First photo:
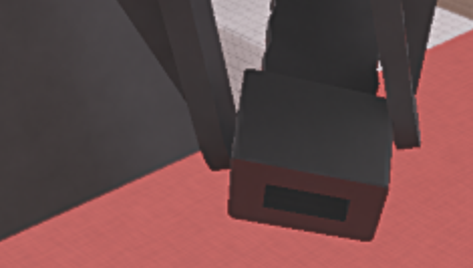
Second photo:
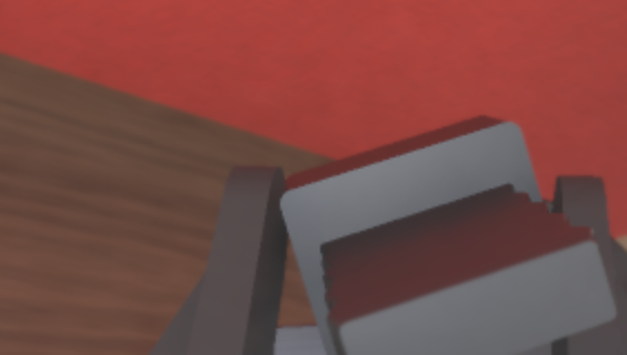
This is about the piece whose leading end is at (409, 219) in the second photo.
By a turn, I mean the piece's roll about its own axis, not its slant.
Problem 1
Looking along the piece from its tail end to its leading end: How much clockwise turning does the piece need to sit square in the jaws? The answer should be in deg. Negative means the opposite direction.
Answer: +18.8

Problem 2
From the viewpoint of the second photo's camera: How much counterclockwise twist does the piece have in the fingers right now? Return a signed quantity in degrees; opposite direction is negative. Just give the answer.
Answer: +18.8
